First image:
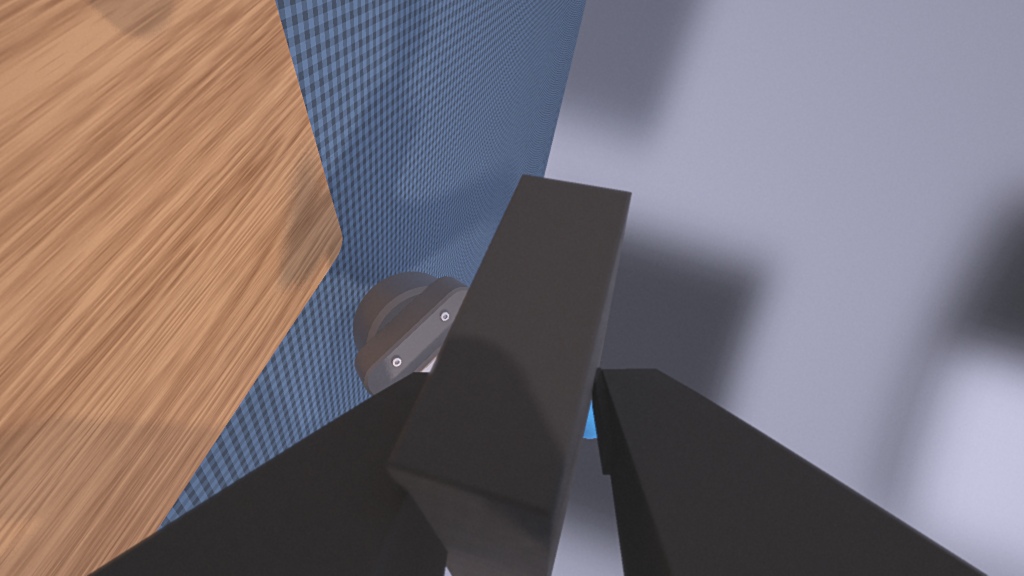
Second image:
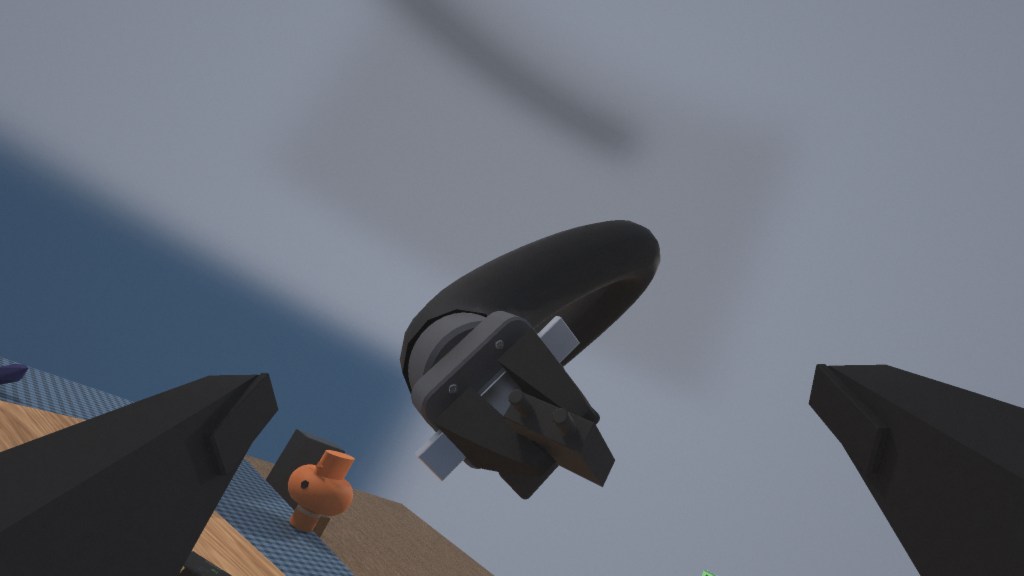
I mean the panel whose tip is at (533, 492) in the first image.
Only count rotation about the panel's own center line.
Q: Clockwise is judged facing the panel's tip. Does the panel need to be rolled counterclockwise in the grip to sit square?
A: No

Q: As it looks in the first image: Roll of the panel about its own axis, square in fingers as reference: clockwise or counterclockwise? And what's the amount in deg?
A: Clockwise, 15.9°

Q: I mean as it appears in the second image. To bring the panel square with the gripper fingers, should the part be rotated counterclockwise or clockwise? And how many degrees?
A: Clockwise, 15.9°

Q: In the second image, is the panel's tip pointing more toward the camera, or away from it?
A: Toward
